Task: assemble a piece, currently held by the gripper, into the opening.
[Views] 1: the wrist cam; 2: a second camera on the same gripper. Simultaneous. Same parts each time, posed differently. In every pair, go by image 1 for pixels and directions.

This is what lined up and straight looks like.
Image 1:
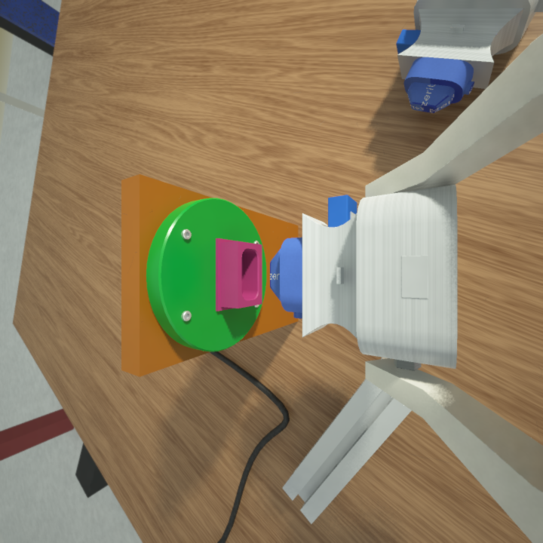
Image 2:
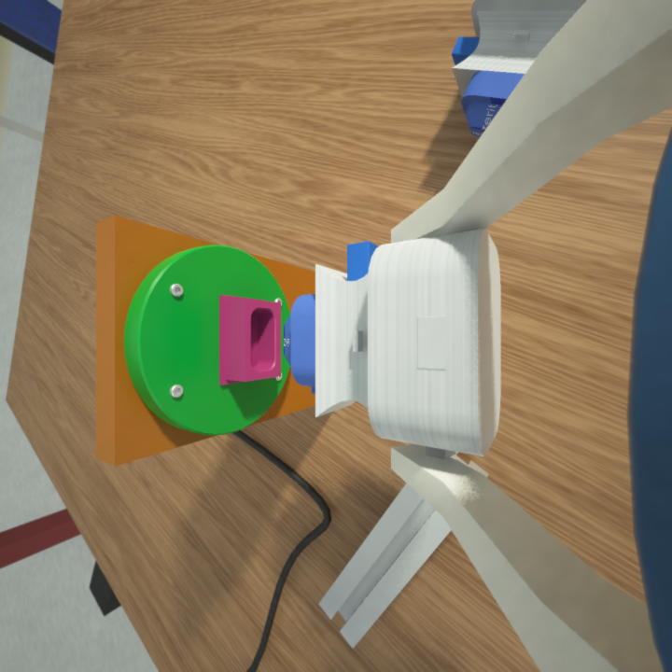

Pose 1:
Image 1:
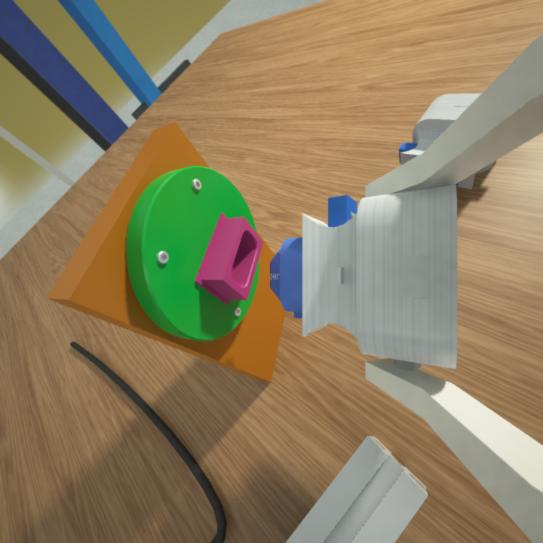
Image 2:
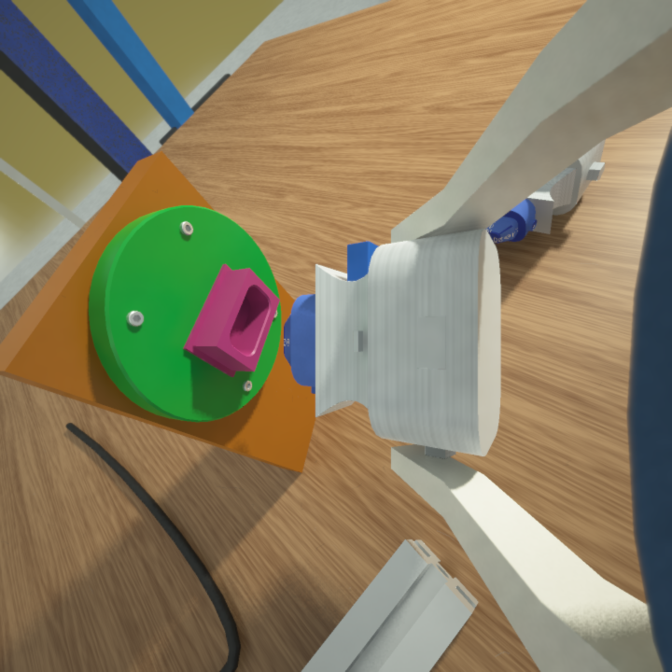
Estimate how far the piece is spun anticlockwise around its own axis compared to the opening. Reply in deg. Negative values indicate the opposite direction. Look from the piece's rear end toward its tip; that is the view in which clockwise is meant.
29

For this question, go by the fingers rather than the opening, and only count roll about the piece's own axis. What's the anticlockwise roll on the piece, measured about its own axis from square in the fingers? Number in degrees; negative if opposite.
0

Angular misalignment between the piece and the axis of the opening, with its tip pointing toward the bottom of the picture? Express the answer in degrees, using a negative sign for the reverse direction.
0

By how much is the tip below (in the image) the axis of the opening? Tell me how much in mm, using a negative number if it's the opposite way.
8.0

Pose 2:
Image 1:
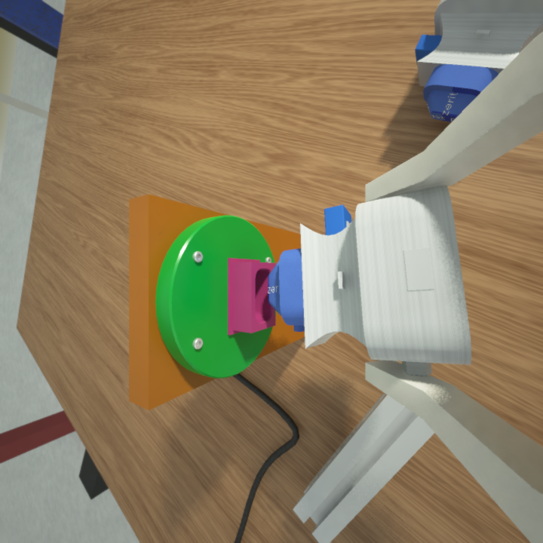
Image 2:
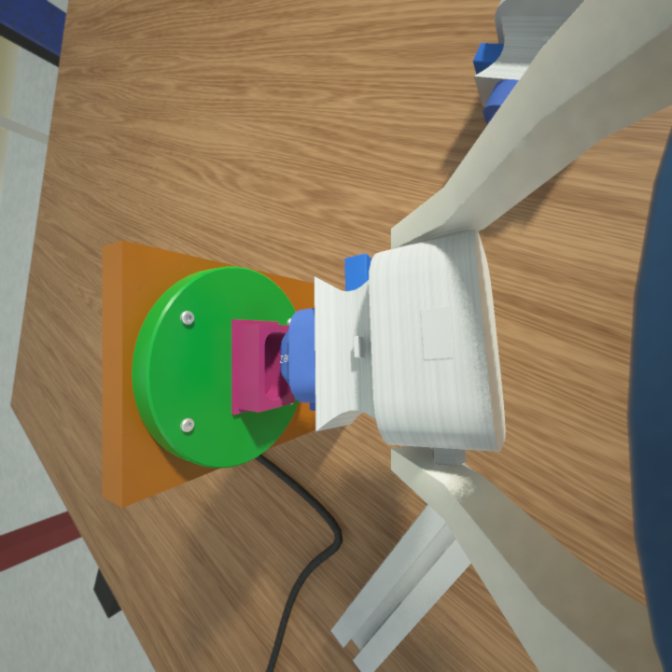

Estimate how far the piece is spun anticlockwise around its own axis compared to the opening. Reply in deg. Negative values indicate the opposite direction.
-8

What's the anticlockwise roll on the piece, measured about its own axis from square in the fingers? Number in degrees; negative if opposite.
-8

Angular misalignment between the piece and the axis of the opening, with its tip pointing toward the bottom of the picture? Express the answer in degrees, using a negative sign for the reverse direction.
6

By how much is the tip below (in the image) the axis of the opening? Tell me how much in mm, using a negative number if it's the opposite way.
-3.3

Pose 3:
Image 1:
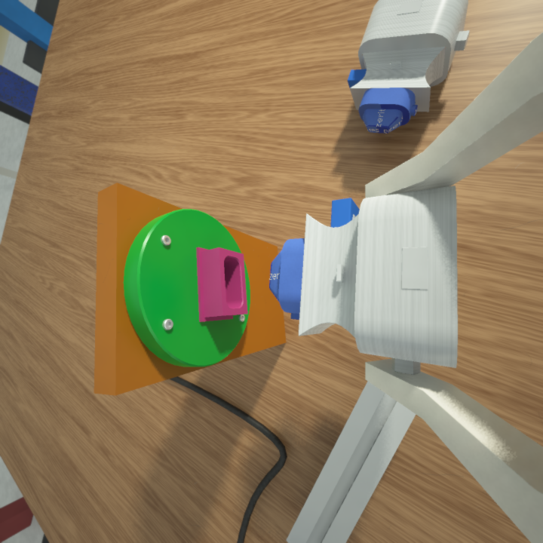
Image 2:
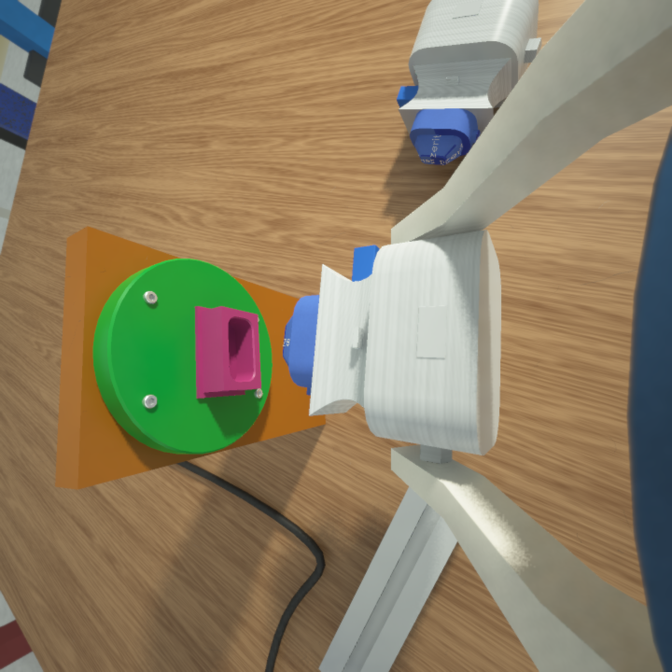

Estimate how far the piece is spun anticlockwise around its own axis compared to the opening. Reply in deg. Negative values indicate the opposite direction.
-3

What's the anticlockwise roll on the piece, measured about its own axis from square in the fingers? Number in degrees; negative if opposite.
-9

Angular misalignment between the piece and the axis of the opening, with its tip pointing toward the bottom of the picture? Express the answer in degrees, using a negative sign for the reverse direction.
-8

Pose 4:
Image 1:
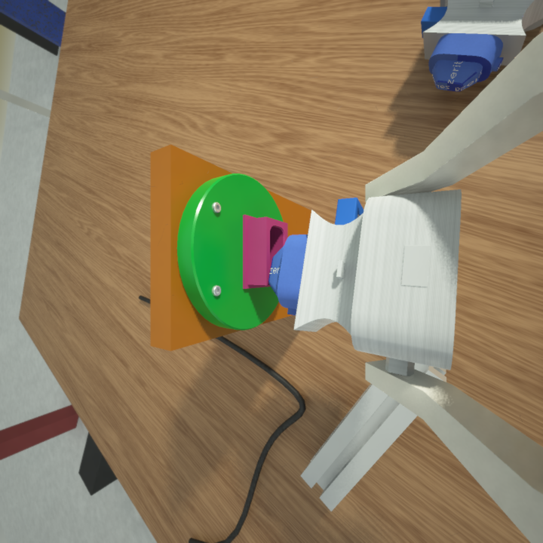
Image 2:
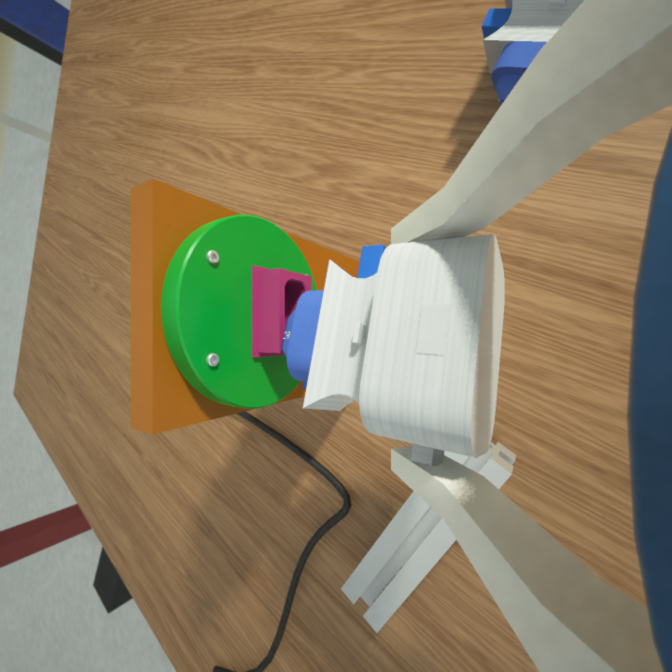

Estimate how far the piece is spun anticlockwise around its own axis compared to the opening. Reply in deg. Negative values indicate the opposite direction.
-13

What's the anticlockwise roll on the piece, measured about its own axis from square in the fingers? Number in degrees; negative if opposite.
-13

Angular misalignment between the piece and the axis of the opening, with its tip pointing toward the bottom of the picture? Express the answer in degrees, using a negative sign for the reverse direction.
-3

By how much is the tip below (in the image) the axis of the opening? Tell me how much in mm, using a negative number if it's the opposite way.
9.6

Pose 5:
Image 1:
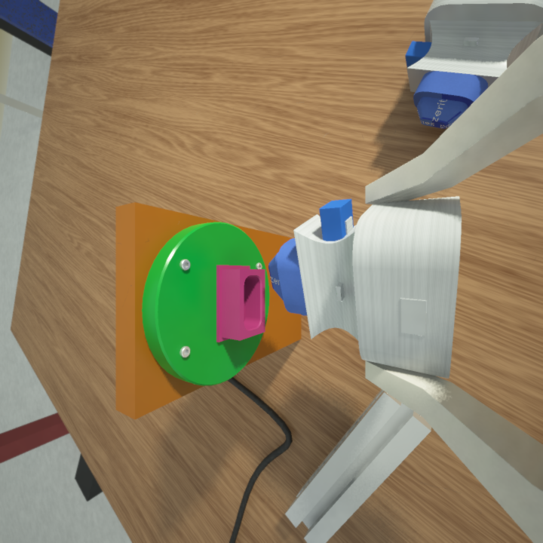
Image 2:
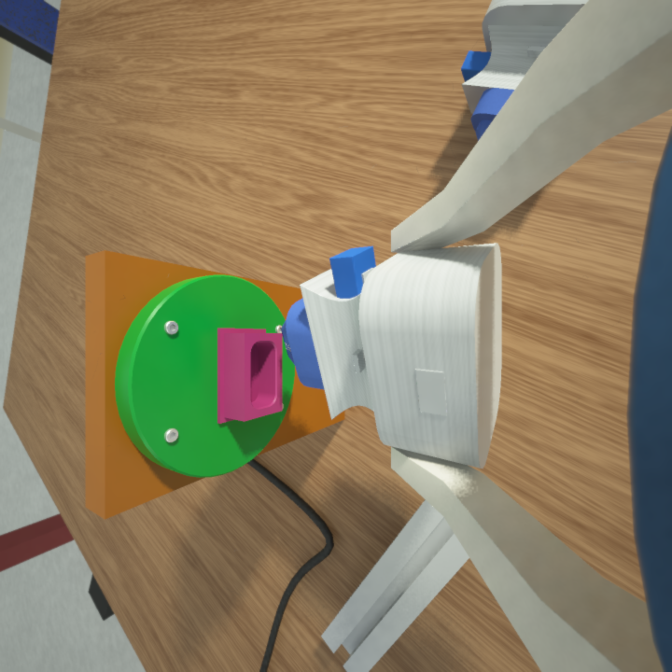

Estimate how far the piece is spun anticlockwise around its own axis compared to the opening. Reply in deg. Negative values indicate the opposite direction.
25

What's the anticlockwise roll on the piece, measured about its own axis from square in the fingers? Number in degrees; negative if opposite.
25

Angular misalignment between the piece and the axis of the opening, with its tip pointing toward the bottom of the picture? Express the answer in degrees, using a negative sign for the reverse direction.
-3

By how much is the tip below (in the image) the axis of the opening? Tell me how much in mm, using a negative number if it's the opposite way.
-14.4
